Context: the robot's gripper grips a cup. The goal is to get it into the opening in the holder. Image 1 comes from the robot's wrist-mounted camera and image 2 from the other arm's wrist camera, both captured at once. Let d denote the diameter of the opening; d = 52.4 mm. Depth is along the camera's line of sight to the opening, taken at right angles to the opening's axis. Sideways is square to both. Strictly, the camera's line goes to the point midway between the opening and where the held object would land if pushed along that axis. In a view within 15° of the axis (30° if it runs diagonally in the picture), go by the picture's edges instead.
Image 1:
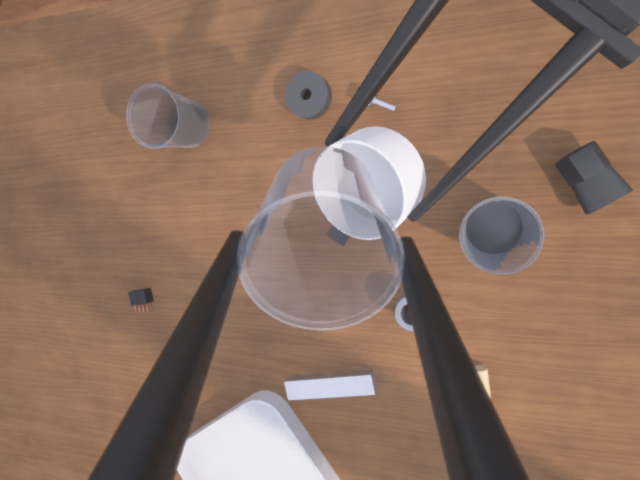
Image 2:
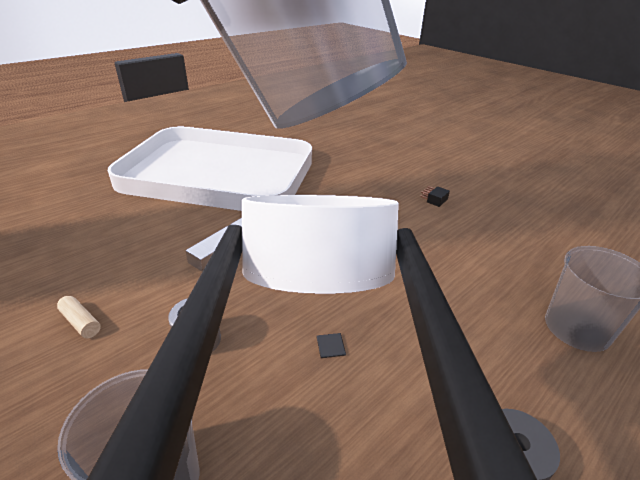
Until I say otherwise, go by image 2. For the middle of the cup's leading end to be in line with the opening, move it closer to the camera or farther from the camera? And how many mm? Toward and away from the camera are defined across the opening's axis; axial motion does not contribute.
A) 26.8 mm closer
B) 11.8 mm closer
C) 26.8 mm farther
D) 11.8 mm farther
D
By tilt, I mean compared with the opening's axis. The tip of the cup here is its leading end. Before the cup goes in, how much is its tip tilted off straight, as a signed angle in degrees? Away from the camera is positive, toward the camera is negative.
+19°
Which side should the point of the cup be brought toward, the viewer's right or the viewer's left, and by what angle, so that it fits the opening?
The viewer's left, 26°
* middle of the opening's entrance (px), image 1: (356, 192)
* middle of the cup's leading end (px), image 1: (323, 196)
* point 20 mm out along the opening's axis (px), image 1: (336, 208)
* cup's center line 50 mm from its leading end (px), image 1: (320, 258)
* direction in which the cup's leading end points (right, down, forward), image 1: [0.02, -0.51, 0.86]
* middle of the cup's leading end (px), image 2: (338, 93)
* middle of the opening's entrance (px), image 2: (320, 199)
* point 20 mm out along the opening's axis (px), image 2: (321, 142)
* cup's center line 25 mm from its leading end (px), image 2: (302, 12)
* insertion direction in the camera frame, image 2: [-0.02, 0.99, 0.16]
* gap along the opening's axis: 34.1 mm
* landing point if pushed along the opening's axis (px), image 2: (335, 202)
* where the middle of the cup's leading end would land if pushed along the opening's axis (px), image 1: (360, 170)
